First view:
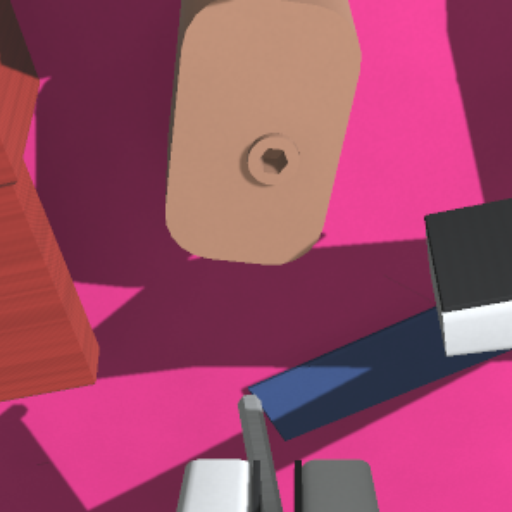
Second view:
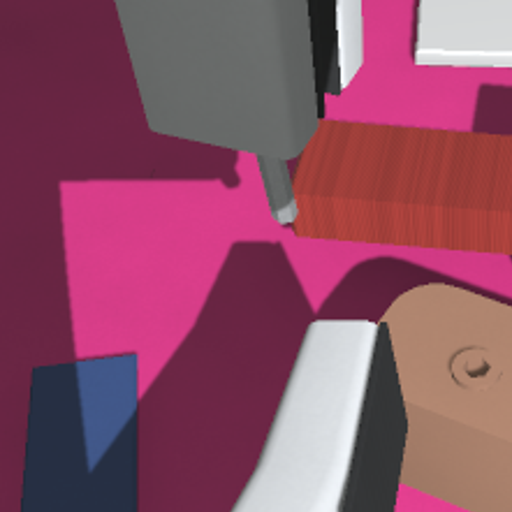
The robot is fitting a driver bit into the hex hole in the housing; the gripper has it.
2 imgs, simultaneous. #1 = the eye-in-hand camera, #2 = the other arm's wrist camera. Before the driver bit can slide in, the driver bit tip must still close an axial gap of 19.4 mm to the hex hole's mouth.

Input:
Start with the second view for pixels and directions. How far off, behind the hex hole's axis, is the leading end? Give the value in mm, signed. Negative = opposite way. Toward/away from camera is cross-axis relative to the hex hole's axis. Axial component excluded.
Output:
+17.2

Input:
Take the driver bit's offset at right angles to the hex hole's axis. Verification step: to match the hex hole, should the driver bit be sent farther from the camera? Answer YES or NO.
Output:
NO

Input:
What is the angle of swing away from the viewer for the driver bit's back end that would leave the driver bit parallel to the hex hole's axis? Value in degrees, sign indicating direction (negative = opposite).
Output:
+5

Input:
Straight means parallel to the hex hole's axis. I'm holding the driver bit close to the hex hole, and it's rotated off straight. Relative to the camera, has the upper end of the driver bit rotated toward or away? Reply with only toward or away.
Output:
toward

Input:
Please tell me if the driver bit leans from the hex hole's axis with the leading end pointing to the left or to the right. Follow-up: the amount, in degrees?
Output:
right, 3°

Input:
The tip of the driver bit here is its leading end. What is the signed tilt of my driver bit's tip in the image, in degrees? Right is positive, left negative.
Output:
3°

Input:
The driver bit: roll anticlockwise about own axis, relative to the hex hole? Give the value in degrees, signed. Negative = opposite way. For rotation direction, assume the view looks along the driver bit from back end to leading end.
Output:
+10

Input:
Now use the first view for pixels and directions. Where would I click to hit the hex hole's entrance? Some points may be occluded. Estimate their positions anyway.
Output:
(273, 161)

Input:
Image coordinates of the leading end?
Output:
(248, 401)

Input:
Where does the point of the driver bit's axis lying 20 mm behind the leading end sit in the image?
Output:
(265, 488)

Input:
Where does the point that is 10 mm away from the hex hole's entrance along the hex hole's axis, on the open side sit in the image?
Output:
(276, 195)

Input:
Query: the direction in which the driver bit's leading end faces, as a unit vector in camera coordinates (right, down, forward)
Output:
[-0.11, -0.75, 0.65]

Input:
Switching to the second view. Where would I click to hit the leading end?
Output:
(285, 215)

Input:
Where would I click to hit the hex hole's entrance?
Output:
(476, 367)

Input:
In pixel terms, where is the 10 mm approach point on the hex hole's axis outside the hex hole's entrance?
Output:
(477, 325)

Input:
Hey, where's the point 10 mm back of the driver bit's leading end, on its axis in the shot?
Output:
(273, 168)

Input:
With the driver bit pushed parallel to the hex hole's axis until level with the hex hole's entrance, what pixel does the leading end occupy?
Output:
(299, 302)

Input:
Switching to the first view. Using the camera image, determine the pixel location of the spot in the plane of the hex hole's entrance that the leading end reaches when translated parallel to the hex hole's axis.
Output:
(245, 329)

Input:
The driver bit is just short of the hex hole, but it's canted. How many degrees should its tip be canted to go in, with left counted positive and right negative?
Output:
-5°

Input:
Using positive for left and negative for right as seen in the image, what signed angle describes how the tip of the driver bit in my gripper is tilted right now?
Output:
5°
